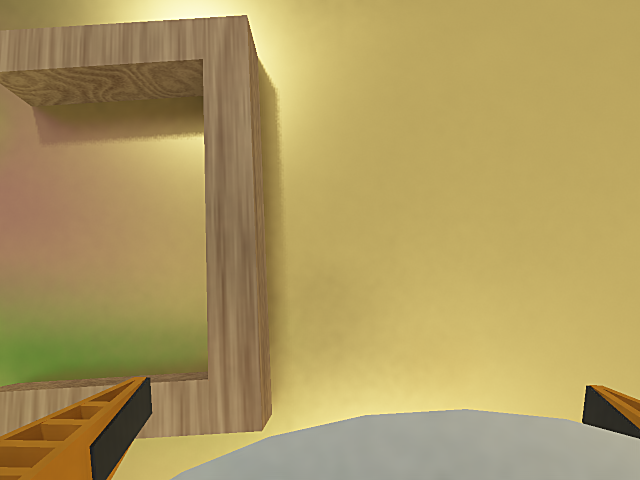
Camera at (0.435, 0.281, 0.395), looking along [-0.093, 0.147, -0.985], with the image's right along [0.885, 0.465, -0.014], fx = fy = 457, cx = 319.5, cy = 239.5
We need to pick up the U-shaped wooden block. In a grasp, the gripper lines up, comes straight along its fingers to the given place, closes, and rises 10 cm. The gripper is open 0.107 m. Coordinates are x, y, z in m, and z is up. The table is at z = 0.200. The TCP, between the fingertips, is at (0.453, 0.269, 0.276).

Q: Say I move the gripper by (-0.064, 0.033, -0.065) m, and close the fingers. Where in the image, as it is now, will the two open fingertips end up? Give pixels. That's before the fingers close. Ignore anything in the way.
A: (119, 221) and (379, 224)

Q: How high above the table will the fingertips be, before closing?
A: 0.011 m

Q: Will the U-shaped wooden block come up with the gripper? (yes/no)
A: yes
